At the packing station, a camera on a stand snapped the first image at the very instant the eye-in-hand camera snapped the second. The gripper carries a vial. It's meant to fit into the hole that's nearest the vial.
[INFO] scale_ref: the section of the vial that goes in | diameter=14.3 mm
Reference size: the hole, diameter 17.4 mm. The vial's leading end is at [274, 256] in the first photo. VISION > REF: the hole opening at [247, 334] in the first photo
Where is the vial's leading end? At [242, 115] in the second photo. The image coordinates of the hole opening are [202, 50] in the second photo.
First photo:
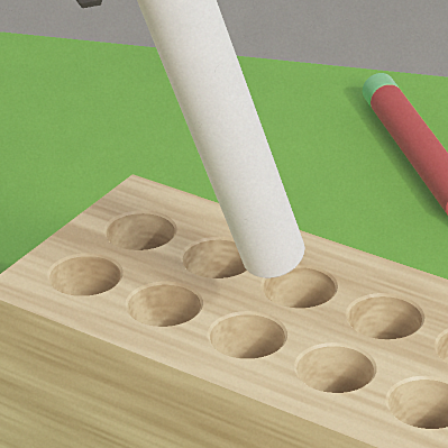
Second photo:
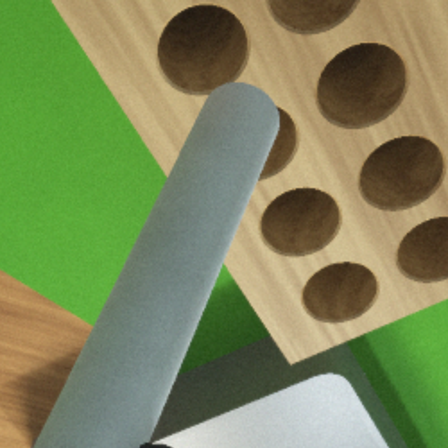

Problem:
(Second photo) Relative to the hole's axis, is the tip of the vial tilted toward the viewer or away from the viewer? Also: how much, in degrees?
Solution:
0°

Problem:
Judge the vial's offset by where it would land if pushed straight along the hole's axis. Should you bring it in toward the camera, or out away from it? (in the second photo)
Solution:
In toward the camera

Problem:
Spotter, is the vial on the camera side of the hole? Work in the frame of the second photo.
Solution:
No

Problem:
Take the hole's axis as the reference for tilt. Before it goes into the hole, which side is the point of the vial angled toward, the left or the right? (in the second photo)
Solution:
It's angled toward the right.

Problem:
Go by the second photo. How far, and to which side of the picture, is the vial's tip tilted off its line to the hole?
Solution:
20° to the right
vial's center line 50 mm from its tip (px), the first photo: [212, 93]
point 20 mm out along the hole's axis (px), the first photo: [247, 262]
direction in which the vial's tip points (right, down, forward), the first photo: [0.27, 0.65, 0.71]
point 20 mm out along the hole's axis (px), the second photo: [209, 104]
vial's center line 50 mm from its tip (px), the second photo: [158, 299]
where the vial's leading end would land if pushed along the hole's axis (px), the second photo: [233, 58]
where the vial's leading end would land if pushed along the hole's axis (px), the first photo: [274, 331]

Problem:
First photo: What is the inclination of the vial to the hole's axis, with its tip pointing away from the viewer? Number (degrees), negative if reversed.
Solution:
13
